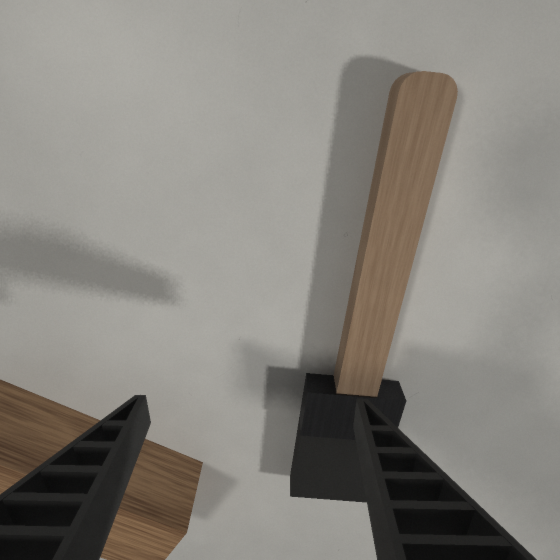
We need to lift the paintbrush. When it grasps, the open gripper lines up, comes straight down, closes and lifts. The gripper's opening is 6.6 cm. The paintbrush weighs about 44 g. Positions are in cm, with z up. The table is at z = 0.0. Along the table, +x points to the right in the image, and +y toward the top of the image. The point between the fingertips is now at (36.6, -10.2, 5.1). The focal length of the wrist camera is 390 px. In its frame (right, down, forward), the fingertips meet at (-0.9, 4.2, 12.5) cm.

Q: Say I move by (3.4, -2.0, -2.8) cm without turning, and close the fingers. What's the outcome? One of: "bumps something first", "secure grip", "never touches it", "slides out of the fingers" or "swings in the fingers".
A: never touches it
